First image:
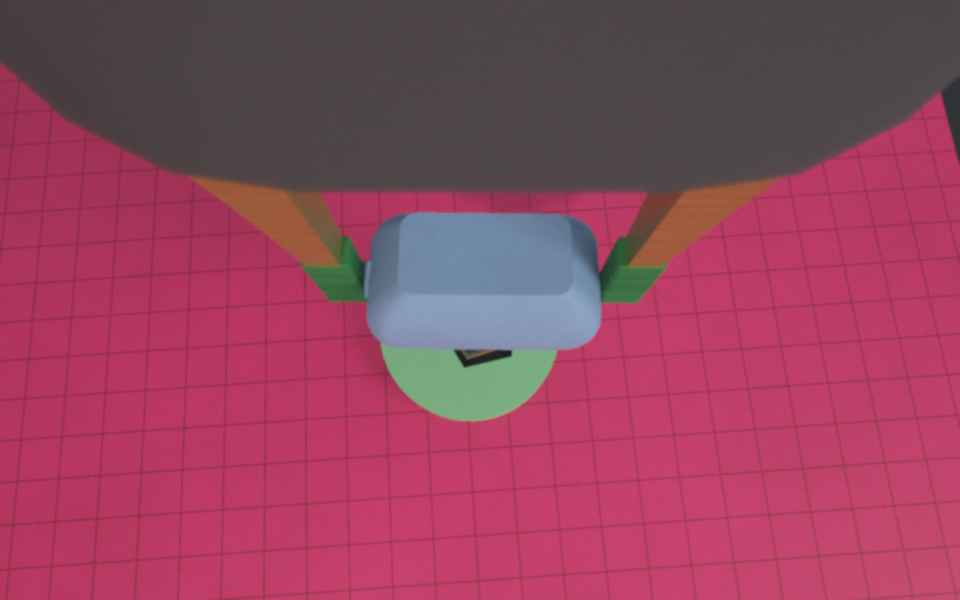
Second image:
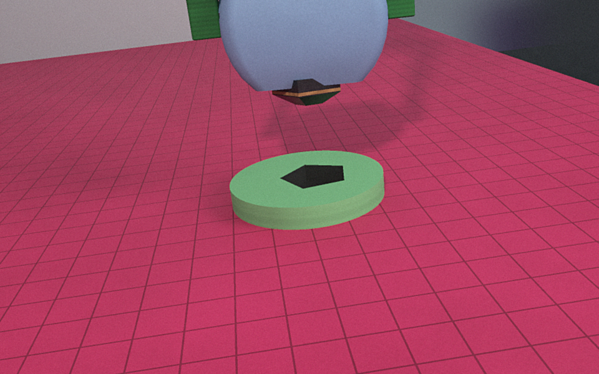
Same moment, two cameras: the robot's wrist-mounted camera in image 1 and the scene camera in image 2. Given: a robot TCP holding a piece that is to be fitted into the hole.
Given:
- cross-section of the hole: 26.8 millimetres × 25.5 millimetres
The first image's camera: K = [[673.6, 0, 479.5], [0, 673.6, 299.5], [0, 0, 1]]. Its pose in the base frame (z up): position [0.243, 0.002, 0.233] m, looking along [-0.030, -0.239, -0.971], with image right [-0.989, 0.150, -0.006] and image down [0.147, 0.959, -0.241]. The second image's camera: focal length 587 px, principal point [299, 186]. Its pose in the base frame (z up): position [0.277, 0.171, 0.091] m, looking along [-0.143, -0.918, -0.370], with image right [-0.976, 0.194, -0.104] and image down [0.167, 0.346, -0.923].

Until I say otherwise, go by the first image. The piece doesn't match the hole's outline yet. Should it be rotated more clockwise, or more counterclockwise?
It should be rotated more clockwise.
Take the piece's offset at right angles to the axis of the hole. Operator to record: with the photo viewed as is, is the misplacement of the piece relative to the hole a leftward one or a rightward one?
Rightward
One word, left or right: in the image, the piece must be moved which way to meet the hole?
left
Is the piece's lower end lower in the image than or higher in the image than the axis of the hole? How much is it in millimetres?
3 mm lower
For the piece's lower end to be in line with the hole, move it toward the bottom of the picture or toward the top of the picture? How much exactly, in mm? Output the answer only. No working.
3 mm up
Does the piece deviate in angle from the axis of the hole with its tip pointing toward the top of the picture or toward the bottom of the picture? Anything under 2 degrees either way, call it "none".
Down
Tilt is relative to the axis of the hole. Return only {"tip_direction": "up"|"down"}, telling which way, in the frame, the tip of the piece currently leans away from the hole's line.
{"tip_direction": "down"}
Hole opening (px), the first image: [480, 330]
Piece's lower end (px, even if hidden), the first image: [482, 319]
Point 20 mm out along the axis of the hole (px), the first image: [479, 317]
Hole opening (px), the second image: [314, 175]
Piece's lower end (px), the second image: [309, 103]
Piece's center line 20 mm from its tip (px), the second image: [305, 48]
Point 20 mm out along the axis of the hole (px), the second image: [310, 126]
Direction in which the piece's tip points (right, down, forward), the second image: [0.09, 0.95, 0.30]
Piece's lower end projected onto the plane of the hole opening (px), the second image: [317, 177]
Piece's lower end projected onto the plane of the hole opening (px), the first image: [482, 338]
